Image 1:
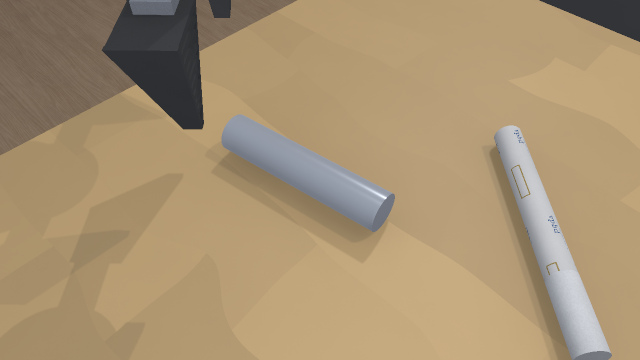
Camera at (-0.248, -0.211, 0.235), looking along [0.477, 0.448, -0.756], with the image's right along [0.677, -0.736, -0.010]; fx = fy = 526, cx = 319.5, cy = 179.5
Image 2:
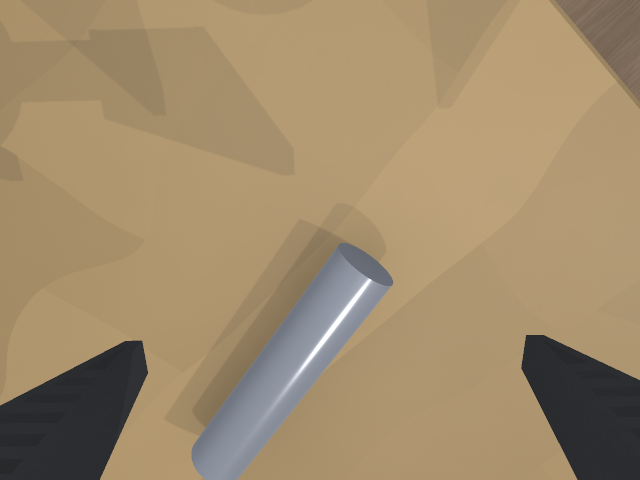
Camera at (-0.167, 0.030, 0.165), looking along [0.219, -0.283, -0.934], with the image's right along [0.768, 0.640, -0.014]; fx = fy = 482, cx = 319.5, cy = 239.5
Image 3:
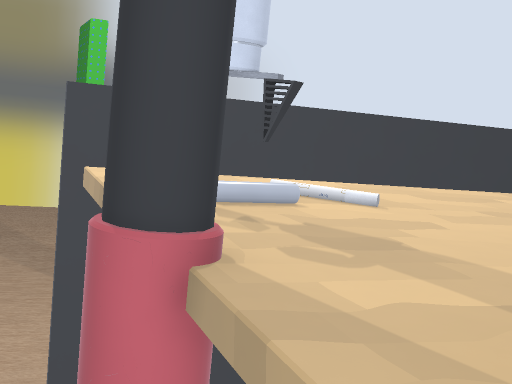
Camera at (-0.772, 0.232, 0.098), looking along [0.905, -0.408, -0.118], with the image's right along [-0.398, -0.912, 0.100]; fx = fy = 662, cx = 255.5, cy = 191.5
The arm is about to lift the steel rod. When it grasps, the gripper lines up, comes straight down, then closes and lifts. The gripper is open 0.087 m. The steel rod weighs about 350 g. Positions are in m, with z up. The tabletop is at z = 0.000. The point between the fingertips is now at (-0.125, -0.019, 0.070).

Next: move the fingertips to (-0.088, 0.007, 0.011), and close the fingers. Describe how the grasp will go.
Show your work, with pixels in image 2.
Open fingertips: (332, 268) and (584, 263)
Their height above the table: 0.011 m
Way in: a finger hits the steel rod at (332, 291).
Answer: A finger hits the steel rod on the way in.

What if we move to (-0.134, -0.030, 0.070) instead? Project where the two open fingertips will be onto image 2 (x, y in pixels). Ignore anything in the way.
(84, 366) and (457, 361)

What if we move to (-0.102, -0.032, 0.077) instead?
(186, 459) and (556, 456)
